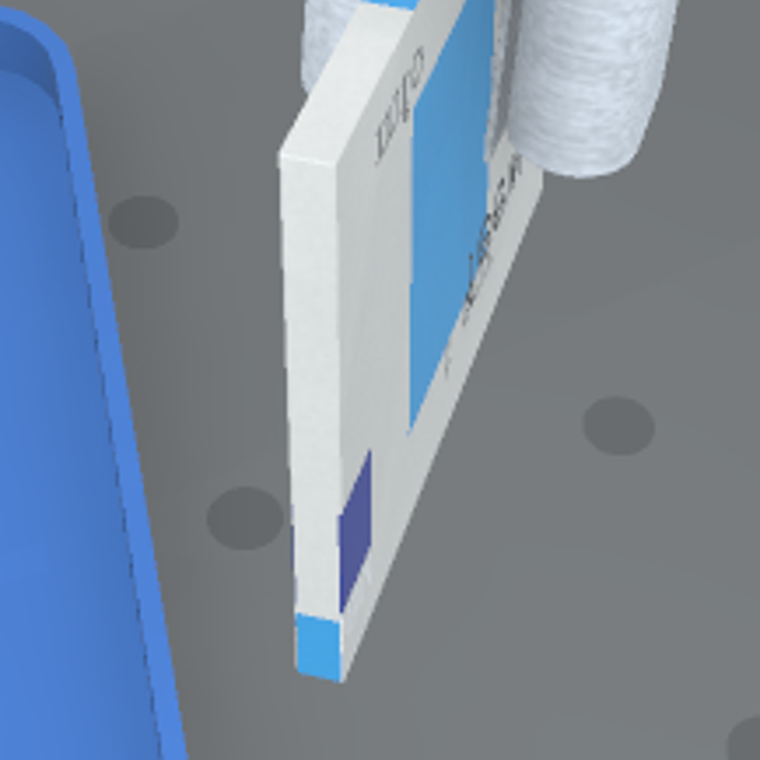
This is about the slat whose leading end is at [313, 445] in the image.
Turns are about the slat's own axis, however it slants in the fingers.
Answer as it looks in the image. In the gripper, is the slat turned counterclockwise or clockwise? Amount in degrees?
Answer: Counterclockwise, 4.4 deg
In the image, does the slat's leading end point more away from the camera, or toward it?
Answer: Toward
